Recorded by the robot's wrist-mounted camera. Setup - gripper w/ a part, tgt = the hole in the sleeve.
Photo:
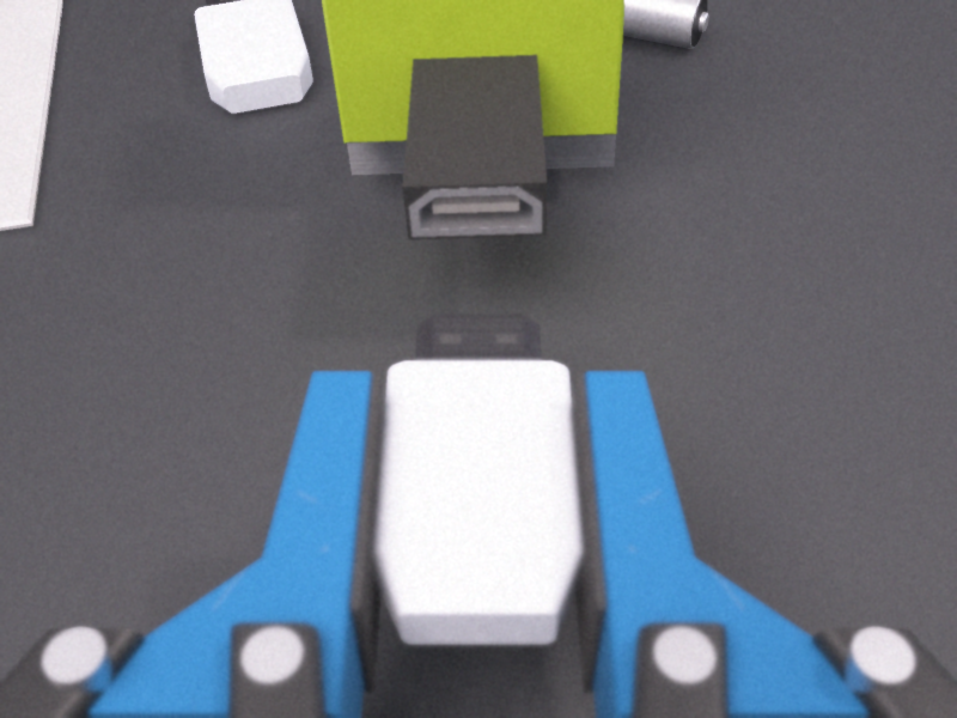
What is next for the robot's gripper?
Turn the part 2° counterclockwise, as seen from its rear end. Then push it straight in.
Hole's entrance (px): x=475, y=211
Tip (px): x=478, y=326
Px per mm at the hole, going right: 7.8
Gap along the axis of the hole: 21 mm
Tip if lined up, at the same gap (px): x=475, y=326
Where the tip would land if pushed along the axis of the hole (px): x=478, y=211
